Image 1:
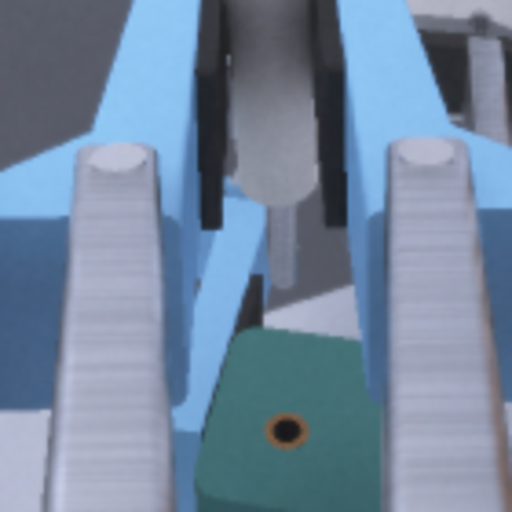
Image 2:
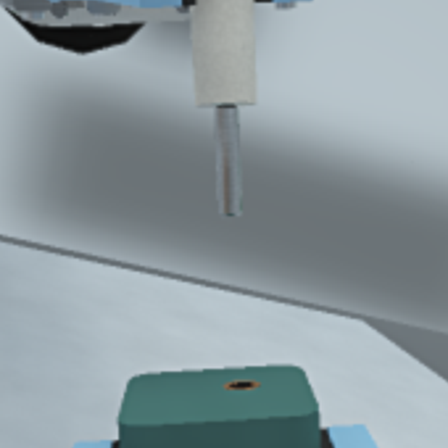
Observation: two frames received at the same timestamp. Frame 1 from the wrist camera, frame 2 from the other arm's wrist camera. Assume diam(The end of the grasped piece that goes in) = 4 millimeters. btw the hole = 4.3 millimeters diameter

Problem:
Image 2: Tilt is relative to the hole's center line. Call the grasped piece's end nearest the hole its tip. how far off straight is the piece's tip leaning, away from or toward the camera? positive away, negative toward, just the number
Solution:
-4°
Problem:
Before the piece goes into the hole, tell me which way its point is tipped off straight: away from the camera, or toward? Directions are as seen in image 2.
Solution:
Toward
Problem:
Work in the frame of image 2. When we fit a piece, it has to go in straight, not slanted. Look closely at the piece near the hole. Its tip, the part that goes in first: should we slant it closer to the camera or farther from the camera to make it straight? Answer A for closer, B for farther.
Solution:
B
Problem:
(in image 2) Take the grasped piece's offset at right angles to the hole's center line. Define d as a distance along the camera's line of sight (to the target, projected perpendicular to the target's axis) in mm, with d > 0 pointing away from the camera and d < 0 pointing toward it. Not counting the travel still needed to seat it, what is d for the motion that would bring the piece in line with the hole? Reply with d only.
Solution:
-1.1
